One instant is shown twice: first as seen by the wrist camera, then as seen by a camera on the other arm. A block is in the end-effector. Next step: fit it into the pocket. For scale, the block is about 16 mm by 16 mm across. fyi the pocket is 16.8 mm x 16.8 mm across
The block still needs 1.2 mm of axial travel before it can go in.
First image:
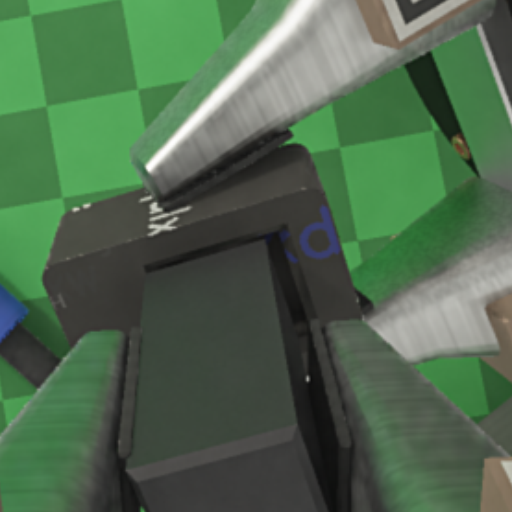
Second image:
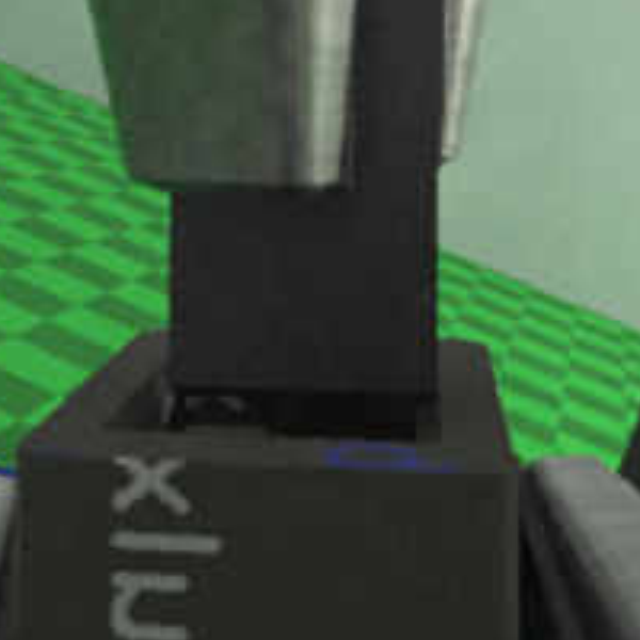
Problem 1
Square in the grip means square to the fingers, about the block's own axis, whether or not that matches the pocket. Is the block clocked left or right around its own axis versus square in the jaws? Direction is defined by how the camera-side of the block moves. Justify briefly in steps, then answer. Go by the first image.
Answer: Across its leading end, its midline runs from [171, 319] to [275, 289]
Square in the fingers, that would run from [168, 306] to [277, 302]
So it's rolled about 16° left
Answer: left
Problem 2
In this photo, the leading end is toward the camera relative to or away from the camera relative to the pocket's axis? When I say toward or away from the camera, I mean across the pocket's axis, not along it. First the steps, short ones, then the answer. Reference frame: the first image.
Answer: The first image: leading end at [223, 304], pocket at [236, 306]
The second image: leading end at [311, 375], pocket at [284, 398]
Let g be the gap along the axis, d the offset away from the first image's camera, and s the offset to the right in the first image
s ≈ -1.7 mm
In the first image it looks -0.4 mm out along the axis: 0.54 g + 0.84 d + 0.01 s = -0.4
In the second image it looks 1.5 mm out along the axis: 0.98 g + 0.07 d - 0.21 s = 1.5
Solving: g = 1.3 mm, d = -1.3 mm
Answer: toward
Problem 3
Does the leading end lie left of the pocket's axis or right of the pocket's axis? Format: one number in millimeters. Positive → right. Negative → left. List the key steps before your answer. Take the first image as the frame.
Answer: Leading end at [223, 304], pocket at [236, 306]
Gap along the axis ≈ 1.2 mm
Pushed straight in, it lands at [222, 299]
Its miss has a component of 13.1 px left
Scale that way ≈ 7.49 px/mm
Offset = 13.1 / 7.49 = 1.7 mm
Answer: -1.7
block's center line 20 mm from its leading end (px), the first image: [229, 405]
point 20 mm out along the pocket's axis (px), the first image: [246, 405]
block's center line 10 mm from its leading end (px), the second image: [312, 221]
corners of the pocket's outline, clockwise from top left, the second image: [176, 367], [416, 376], [416, 436], [129, 425]
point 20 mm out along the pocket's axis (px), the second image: [286, 86]
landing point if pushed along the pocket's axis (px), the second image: [310, 394]
